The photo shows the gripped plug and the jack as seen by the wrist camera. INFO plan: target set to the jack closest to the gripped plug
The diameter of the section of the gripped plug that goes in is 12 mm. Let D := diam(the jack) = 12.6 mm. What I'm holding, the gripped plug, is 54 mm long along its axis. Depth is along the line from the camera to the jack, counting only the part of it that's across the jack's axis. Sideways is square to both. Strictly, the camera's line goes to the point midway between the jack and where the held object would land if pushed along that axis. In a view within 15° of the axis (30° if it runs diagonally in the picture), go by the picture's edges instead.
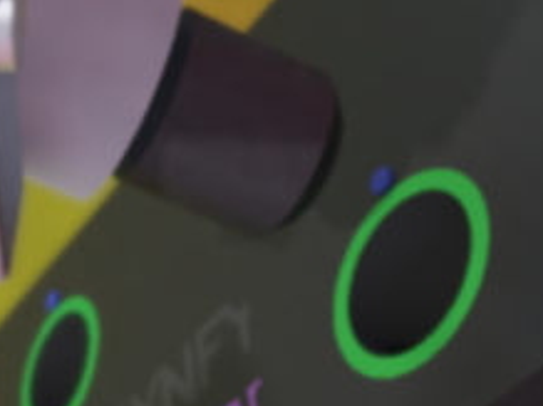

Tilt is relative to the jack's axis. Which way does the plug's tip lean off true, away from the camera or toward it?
Toward
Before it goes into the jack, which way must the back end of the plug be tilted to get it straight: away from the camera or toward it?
The back end must be tilted 11° toward the camera.
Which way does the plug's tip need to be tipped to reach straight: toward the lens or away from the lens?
Away from the lens, by 11°.
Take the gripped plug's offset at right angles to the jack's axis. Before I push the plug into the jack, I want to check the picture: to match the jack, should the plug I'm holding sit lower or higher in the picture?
lower
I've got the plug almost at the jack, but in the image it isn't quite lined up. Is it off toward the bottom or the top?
top
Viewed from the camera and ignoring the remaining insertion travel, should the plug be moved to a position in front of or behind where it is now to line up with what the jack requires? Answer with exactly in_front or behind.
in_front
